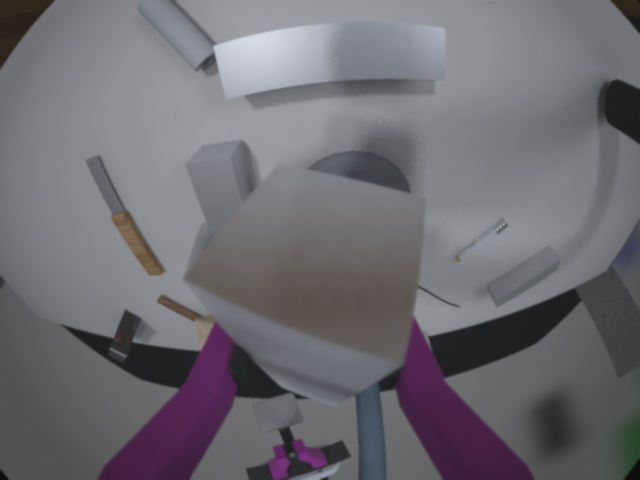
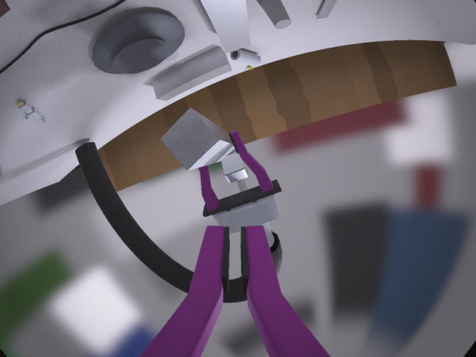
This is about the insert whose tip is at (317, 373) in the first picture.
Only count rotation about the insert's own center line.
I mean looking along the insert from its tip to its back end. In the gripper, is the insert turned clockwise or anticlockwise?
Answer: Anticlockwise

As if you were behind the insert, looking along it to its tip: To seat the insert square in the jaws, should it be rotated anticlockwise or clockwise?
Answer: Anticlockwise

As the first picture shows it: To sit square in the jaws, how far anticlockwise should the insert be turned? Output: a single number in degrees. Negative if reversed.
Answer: 20.9
